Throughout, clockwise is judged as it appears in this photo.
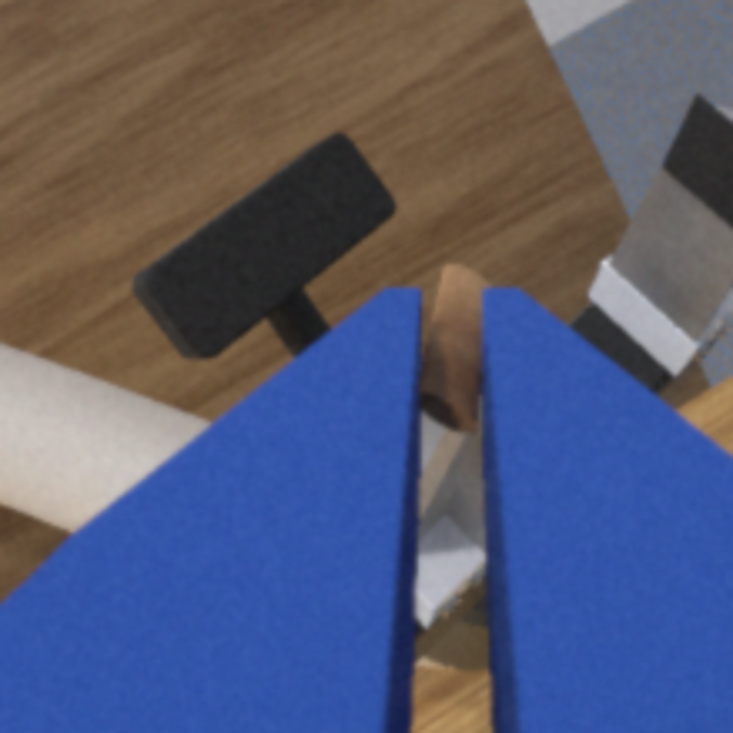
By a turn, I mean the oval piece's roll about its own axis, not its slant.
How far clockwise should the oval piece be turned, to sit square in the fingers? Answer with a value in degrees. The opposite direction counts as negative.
-32.0
